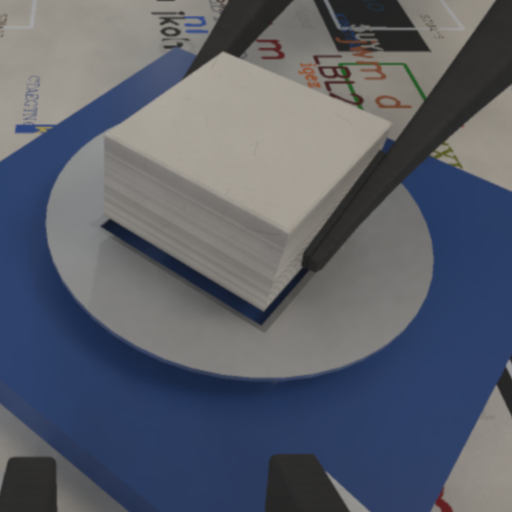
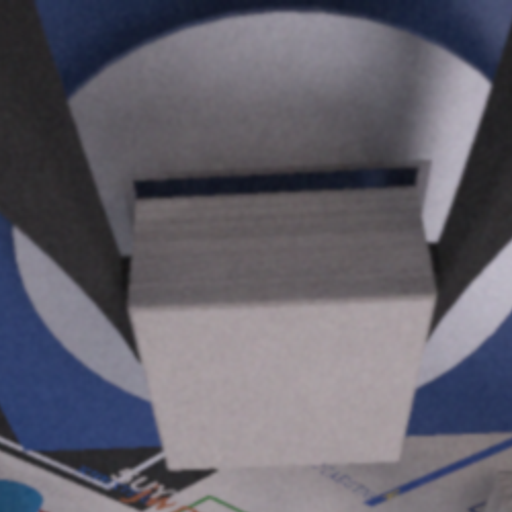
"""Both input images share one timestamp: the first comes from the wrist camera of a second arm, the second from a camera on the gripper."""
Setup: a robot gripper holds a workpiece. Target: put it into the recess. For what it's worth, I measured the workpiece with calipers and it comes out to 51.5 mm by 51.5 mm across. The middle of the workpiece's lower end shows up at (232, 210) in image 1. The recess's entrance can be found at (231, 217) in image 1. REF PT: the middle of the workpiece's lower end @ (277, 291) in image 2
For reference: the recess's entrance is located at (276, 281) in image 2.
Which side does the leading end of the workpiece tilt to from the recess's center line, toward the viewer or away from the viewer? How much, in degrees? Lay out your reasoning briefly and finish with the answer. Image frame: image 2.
If it were straight, the workpiece would be seen about 46° from end-on
It's seen about 46° from end-on
Its back end leans 46 - 46 = 0°
Answer: 0°
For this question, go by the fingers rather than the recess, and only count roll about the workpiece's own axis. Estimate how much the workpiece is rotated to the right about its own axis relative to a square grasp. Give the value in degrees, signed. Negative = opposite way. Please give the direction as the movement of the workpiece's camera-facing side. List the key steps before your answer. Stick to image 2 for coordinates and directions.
Across its leading end, its midline runs from (159, 296) to (396, 286)
Square in the fingers, that would run from (159, 296) to (396, 286)
So it's rolled about 0°
Answer: 0
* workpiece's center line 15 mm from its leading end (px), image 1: (242, 168)
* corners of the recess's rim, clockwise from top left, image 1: (99, 224), (207, 137), (359, 211), (262, 324)
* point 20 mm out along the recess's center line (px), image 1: (243, 162)
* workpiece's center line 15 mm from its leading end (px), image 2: (279, 346)
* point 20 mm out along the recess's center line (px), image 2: (280, 354)
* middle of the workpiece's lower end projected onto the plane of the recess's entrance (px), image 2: (276, 281)
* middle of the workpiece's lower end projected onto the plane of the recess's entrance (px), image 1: (231, 217)
